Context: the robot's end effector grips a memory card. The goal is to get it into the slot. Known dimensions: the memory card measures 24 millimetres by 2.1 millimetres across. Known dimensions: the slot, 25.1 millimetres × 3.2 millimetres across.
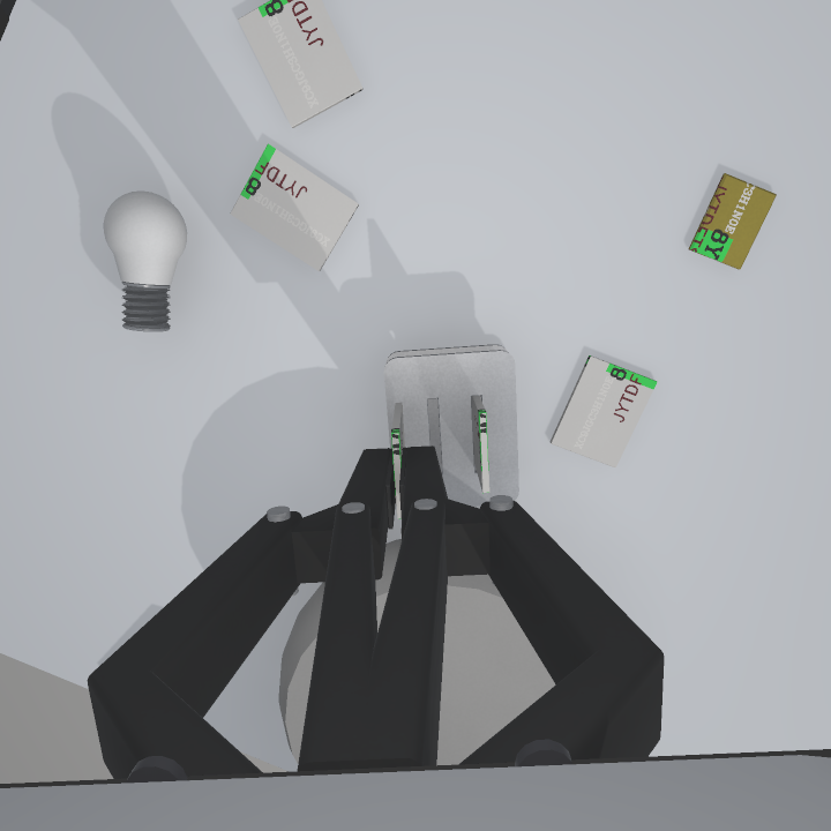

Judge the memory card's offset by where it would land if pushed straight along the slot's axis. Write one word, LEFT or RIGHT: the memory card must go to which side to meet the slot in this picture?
RIGHT
